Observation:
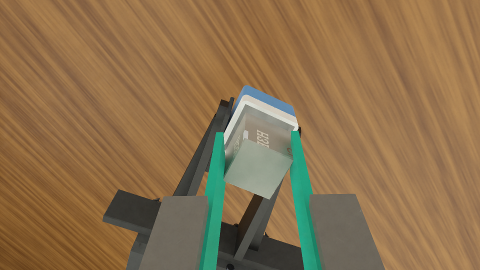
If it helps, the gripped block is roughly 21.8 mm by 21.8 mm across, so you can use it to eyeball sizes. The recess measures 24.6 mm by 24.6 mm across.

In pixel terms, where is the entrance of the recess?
(258, 138)

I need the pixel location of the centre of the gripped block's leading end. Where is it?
(257, 141)

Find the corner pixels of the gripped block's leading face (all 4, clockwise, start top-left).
(246, 112), (288, 131), (267, 167), (226, 150)

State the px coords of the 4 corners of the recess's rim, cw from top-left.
(245, 103), (295, 126), (270, 170), (222, 149)

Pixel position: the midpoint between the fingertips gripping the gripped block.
(257, 153)

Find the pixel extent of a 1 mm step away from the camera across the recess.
2.0

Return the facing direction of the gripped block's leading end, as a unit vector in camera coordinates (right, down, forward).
[0.03, -0.47, 0.88]

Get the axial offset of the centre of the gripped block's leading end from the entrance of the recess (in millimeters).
1 mm

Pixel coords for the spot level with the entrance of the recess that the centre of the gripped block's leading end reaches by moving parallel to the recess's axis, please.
(257, 140)

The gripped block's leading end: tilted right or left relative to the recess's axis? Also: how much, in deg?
0°

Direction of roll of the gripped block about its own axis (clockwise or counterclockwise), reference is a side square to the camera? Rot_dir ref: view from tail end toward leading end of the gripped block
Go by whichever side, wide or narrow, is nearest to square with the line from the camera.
Clockwise

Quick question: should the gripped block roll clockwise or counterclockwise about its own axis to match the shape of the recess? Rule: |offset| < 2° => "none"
none

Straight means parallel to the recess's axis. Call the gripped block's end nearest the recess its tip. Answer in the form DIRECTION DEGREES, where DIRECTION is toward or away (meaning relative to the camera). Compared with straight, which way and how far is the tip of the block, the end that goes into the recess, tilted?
toward 4

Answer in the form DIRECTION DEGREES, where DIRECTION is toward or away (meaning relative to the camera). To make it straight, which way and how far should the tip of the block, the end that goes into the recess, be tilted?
away 4

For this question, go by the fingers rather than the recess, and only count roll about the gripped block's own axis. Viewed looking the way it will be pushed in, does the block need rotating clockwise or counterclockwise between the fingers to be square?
counterclockwise

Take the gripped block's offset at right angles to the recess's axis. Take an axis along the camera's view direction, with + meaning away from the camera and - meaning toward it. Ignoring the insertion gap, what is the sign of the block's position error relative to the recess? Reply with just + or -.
+

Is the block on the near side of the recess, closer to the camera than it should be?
No
